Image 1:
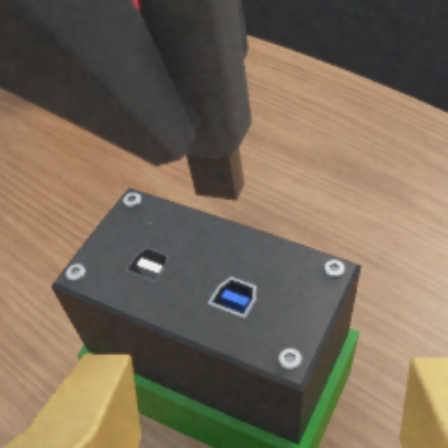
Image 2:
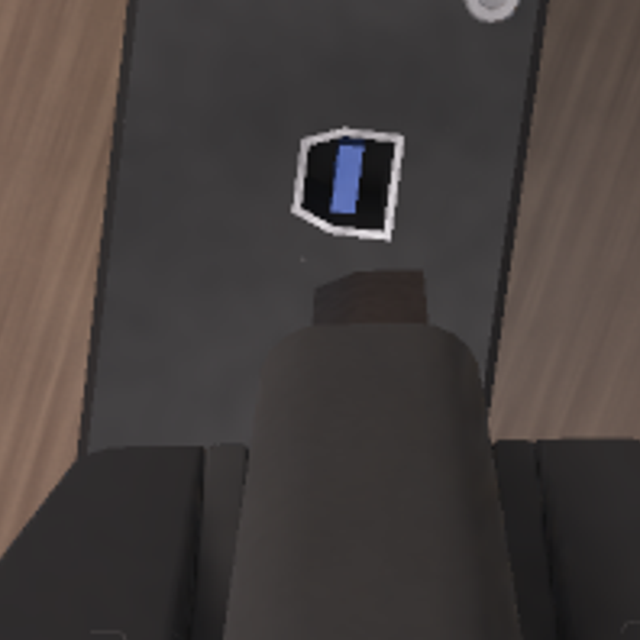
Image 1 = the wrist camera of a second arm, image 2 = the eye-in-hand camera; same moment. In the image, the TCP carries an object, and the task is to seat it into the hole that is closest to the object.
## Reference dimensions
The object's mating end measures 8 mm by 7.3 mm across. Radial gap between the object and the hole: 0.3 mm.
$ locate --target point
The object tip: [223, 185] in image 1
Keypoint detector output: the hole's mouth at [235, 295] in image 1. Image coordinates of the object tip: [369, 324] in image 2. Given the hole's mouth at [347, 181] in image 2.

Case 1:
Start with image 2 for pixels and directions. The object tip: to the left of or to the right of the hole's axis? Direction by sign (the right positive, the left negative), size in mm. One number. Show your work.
Tip at [369, 324], hole at [347, 181]
Gap along the axis ≈ 38.9 mm
Pushed straight in, it lands at [366, 170]
Its miss has a component of 19.5 px to the right
Scale that way ≈ 10.81 px/mm
Offset = 19.5 / 10.81 = 1.8 mm
Answer: 1.8
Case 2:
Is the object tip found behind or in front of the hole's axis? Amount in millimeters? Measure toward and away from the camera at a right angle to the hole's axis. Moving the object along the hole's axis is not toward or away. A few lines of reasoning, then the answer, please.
Image 2: tip at [369, 324], hole at [347, 181]
Image 1: tip at [223, 185], hole at [235, 295]
Let g be the gap along the axis, d the offset away from image 2's camera, and s the offset to the right in image 2
s ≈ 1.8 mm
In image 2 it looks 9.5 mm out along the axis: 0.27 g + 0.96 d - 0.02 s = 9.5
In image 1 it looks 20.4 mm out along the axis: 0.57 g + 0.35 d - 0.74 s = 20.4
Solving: g = 38.7 mm, d = -1.0 mm
Answer: 1.0 mm in front
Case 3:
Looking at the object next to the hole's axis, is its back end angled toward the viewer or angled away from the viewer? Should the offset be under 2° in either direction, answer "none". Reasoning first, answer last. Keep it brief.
Tip at [369, 324]
30 mm back along its center line: [372, 594]
If it were straight, that would be at [374, 552]
The difference has a component of 43.3 px away from the viewer
At about 19.44 px/mm, that's 43.3 / 19.44 = 2.2 mm
Its back end leans asin(2.2 / 30) = 4° that way, so its tip points toward the viewer
Answer: away
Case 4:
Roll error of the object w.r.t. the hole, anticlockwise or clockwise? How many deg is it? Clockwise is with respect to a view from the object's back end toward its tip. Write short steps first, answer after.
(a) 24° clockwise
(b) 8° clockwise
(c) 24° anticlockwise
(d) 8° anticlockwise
Across its tip, its midline runs from [315, 325] to [423, 324]
Matched to the hole, that would run from [316, 318] to [423, 331]
So it's rolled about 8° anticlockwise
Answer: d
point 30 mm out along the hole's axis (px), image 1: [224, 210]
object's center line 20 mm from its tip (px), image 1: [205, 95]
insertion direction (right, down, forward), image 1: [-0.01, 0.53, 0.85]
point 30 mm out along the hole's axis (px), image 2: [344, 294]
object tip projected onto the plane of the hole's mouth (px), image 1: [236, 302]
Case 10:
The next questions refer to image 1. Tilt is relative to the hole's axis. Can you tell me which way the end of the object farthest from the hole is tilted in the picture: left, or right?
Left
